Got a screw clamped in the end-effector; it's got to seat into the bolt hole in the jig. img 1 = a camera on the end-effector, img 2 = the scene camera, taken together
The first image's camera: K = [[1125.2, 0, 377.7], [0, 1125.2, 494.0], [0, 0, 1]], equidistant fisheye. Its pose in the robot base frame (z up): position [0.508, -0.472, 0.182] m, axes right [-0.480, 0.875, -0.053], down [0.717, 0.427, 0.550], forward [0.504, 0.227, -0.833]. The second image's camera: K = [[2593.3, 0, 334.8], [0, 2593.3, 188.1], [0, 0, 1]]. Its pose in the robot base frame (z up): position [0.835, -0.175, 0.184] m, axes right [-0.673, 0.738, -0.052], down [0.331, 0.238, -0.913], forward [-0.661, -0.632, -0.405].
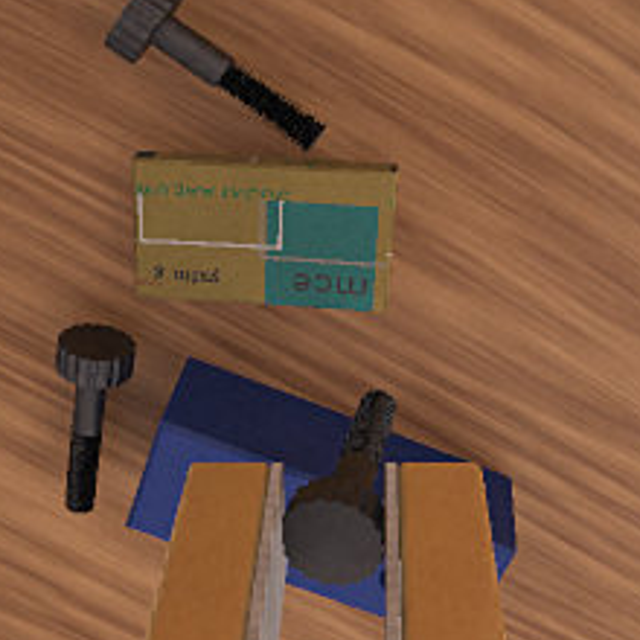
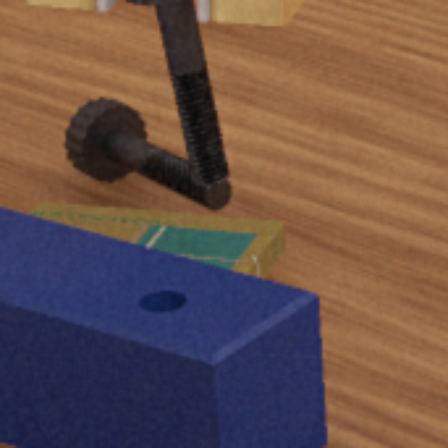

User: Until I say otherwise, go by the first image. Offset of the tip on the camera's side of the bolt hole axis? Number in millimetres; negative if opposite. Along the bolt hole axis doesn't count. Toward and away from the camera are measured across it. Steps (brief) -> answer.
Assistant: The first image: tip at [378, 405], bolt hole at [398, 579]
The second image: tip at [211, 179], bolt hole at [162, 301]
Let g be the gap along the axis, d the offset away from the first image's camera, and s the offset to the right in the first image
s ≈ -5.6 mm
In the first image it looks -27.2 mm out along the axis: 0.61 g + 0.79 d + 0.02 s = -27.2
In the second image it looks 17.8 mm out along the axis: 0.9 g - 0.41 d - 0.17 s = 17.8
Solving: g = 2.3 mm, d = -36.1 mm
So: +36.1
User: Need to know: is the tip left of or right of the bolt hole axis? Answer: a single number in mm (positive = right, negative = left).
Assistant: -5.6
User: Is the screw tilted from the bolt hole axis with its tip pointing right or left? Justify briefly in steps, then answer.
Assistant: Tip at [378, 405]
30 mm back along its center line: [340, 515]
If it were straight, that would be at [367, 512]
The difference has a component of 25.9 px left
At about 7.37 px/mm, that's 25.9 / 7.37 = 3.5 mm
Its tail end leans asin(3.5 / 30) = 7° that way, so its tip points right
So: Right
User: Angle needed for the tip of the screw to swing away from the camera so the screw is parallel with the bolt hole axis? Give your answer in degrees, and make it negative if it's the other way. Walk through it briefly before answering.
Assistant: If it were straight, the screw would be seen about 29° from end-on
It's seen about 32° from end-on
Its tail end leans 32 - 29 = 3° farther from the camera, so its tip points closer to the camera
So: +3
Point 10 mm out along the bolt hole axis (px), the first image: [395, 615]
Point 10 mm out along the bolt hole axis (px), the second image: [157, 236]
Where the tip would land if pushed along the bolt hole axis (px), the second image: [212, 193]
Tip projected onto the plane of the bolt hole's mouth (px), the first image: [379, 397]
